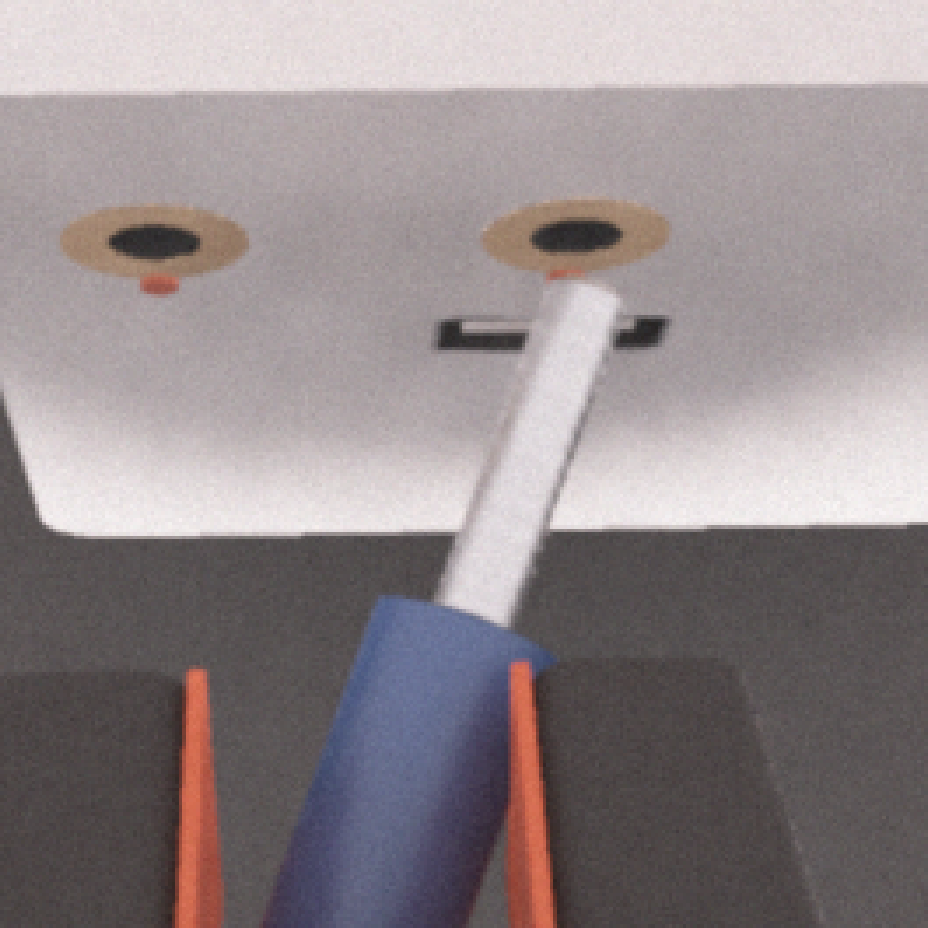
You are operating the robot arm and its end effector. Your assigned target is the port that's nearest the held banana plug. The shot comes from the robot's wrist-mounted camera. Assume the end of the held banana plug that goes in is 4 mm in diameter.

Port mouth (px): [576, 236]
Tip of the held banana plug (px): [590, 285]
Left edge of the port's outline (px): [529, 239]
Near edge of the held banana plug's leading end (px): [589, 276]
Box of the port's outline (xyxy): [529, 217, 623, 254]
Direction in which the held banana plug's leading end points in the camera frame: [0.34, -0.93, 0.17]
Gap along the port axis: 4 mm
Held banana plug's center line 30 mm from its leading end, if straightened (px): [623, 903]
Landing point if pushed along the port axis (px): [586, 203]
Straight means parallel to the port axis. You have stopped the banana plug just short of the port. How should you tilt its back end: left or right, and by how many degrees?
Right, 22°
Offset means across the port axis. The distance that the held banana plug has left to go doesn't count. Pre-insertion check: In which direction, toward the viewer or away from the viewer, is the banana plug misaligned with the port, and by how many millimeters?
Toward the viewer, 4 mm
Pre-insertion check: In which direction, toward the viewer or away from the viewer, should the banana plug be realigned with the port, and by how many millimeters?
Away from the viewer, 4 mm
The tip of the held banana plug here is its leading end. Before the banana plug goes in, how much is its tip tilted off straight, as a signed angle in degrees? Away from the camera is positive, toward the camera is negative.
-4°
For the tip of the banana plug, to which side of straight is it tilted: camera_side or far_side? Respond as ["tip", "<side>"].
["tip", "camera_side"]
